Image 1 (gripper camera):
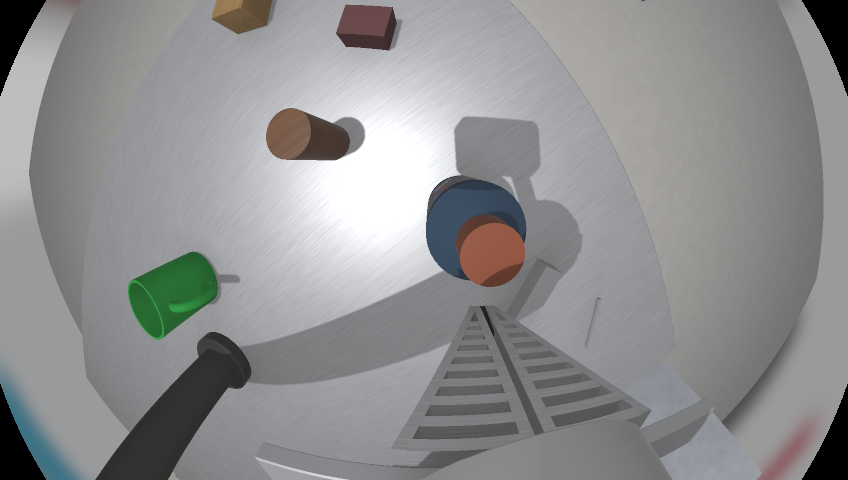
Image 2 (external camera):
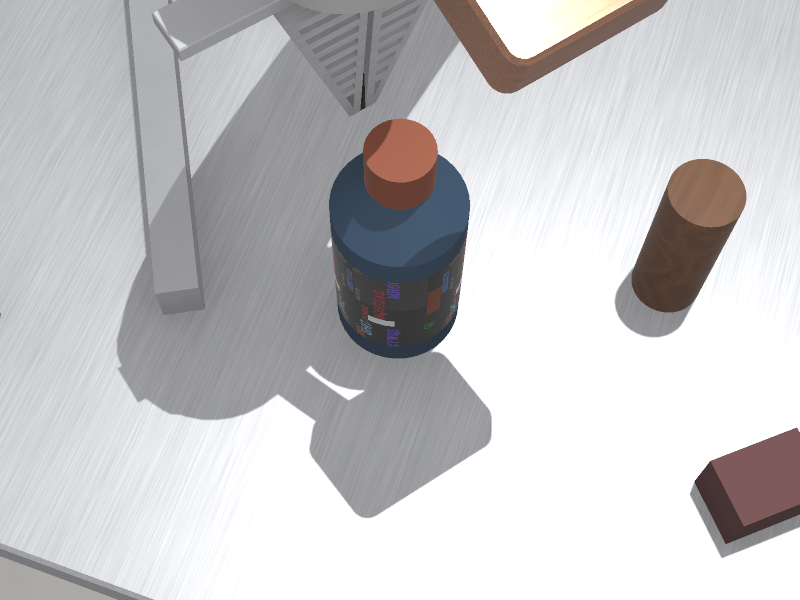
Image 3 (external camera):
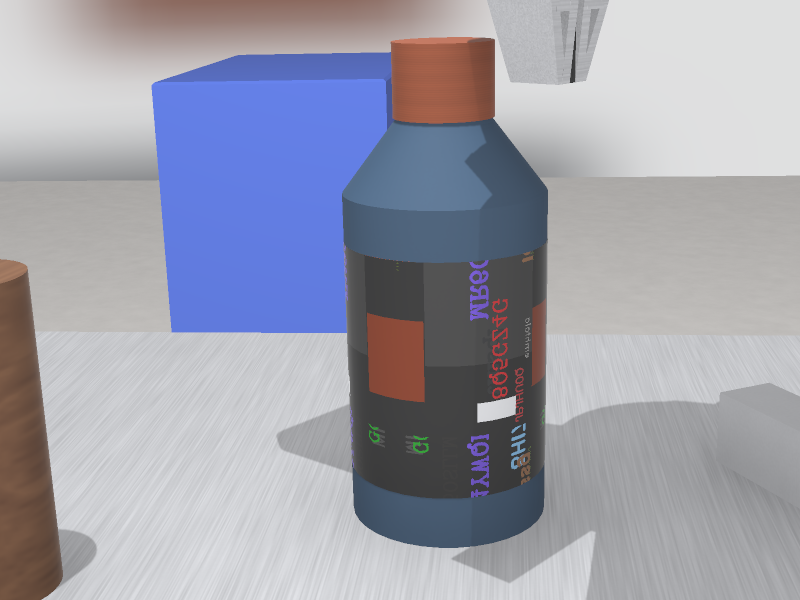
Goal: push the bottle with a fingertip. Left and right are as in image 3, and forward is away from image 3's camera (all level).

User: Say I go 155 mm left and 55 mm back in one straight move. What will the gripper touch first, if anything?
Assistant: Nothing
